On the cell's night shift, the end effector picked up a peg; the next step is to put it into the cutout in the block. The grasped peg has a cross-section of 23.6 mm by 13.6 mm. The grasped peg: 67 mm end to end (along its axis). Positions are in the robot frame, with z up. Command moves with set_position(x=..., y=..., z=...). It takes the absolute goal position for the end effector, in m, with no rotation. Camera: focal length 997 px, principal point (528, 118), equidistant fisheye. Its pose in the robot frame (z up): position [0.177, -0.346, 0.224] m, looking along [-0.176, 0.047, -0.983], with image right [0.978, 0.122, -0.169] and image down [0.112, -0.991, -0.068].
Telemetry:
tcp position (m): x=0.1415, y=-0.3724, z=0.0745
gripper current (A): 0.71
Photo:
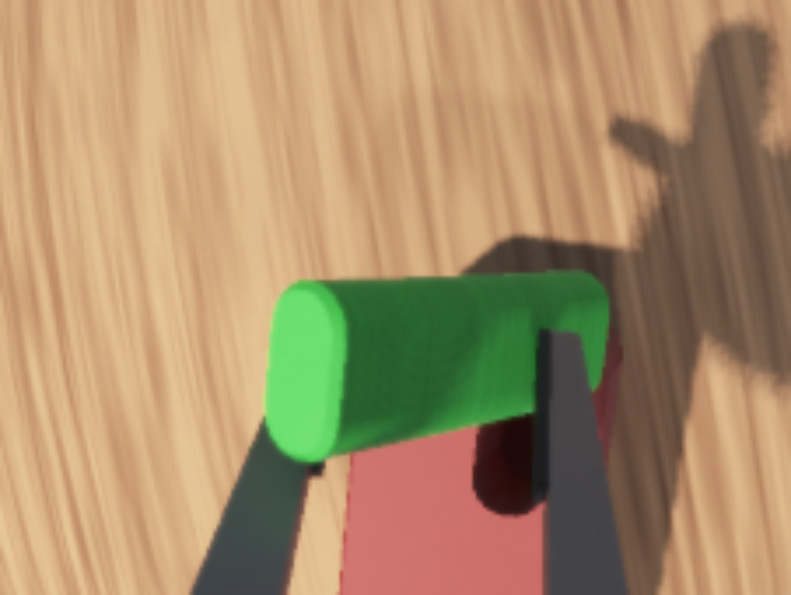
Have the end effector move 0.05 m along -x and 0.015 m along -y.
set_position(x=0.0915, y=-0.3874, z=0.0745)
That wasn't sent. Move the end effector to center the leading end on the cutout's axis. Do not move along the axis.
set_position(x=0.1311, y=-0.4002, z=0.0745)
